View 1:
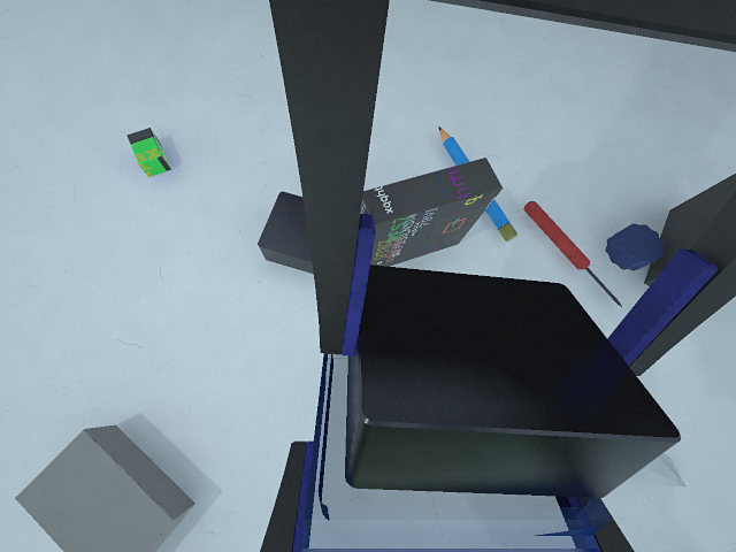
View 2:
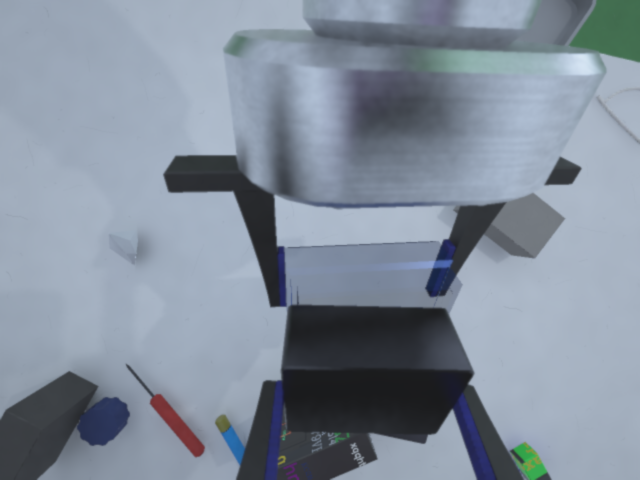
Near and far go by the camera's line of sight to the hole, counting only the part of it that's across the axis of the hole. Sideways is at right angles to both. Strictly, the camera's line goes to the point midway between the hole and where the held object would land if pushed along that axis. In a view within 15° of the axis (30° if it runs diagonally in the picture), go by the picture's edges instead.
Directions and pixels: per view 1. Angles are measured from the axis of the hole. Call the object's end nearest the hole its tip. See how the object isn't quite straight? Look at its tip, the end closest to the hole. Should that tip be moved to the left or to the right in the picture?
Right

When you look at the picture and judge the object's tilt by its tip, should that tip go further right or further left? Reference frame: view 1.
The tip should go further right.

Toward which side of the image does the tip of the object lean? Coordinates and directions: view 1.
Left

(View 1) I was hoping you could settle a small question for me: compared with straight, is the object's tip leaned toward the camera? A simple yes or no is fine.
Yes

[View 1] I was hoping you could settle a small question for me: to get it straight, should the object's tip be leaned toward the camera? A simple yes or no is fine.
No

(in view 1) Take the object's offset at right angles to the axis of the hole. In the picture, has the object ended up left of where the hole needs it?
No

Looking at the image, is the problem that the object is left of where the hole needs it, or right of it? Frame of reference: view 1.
It's right of it.

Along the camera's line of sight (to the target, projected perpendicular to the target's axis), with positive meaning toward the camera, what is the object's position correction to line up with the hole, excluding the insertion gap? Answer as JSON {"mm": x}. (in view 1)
{"mm": 1.7}

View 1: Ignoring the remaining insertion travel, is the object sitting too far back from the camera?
Yes.
